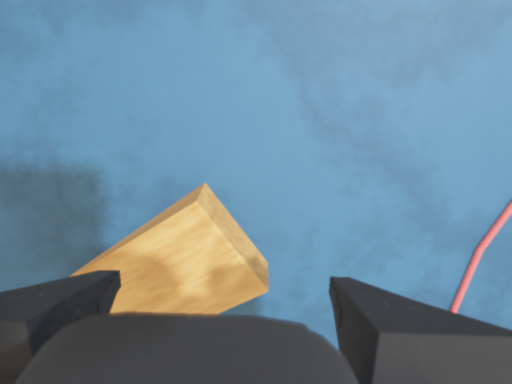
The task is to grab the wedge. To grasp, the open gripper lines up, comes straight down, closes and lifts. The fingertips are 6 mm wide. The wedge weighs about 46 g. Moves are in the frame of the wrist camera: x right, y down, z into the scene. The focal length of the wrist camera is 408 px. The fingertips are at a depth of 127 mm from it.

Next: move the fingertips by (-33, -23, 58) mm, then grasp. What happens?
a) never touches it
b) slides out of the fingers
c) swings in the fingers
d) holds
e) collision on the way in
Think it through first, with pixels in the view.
Open fingertips: (91, 200) and (234, 204)
Their height above the table: 14 mm
Way in: clear.
The fingers overlap it by 12 mm from their tips.
They meet a corner or a slope.
That's too steep for friction to hold.
Answer: b

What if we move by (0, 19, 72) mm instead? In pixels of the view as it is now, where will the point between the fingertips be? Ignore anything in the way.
(236, 287)

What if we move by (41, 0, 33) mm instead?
(335, 262)
